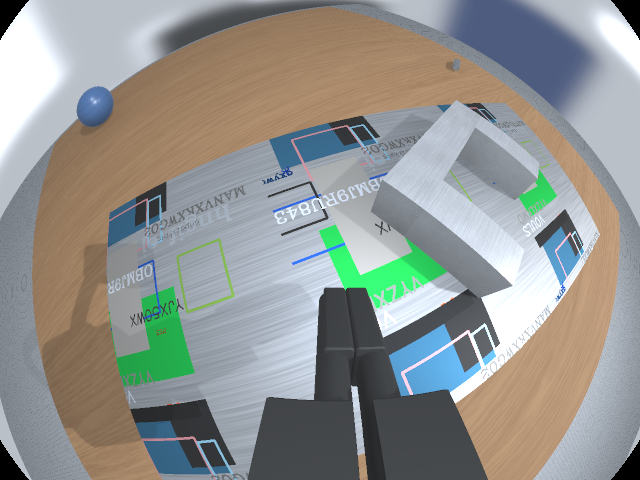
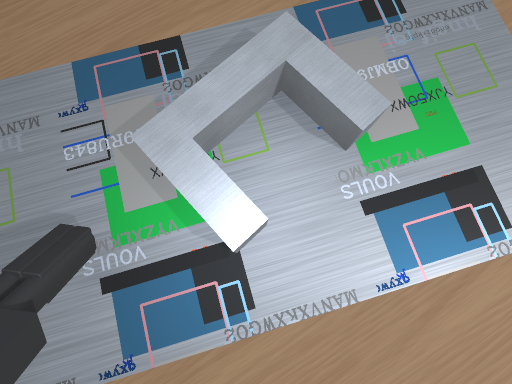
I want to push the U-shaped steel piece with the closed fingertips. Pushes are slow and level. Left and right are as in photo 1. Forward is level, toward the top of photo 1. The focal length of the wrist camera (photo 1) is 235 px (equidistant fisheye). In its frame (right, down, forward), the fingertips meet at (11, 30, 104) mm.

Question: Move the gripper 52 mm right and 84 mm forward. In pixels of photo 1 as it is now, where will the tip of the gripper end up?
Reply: (417, 165)

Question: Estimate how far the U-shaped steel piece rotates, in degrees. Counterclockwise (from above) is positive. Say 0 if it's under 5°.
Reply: -13
